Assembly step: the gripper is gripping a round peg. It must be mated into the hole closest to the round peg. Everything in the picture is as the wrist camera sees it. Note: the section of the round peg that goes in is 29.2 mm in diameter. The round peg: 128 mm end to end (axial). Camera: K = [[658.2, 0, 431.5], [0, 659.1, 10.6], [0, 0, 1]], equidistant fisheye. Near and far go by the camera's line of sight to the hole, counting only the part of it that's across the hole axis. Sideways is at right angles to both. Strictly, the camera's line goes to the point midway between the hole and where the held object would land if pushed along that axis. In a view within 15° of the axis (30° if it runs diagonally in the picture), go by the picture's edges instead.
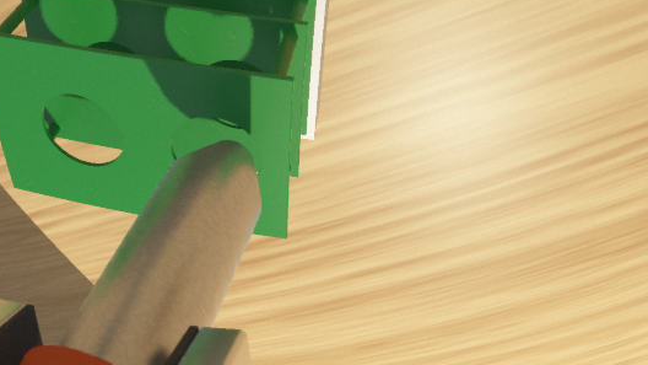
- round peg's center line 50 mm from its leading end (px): (171, 273)
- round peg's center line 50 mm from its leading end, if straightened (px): (194, 288)
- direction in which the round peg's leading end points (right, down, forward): [0.07, -0.39, 0.92]

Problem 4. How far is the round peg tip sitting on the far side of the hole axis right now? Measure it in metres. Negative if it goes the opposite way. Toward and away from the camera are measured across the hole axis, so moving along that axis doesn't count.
-0.008

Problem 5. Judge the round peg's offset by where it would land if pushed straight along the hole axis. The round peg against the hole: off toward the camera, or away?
toward the camera

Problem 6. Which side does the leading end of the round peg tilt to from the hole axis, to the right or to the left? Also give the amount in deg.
right, 7.6°

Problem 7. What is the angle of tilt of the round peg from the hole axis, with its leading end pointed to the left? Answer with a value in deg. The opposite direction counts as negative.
-7.6
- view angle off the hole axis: 44.1°
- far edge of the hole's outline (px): (206, 185)
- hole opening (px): (215, 154)

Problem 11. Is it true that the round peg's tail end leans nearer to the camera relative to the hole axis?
yes

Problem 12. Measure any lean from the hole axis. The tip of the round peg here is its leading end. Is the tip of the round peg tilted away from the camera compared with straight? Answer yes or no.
yes
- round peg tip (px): (232, 159)
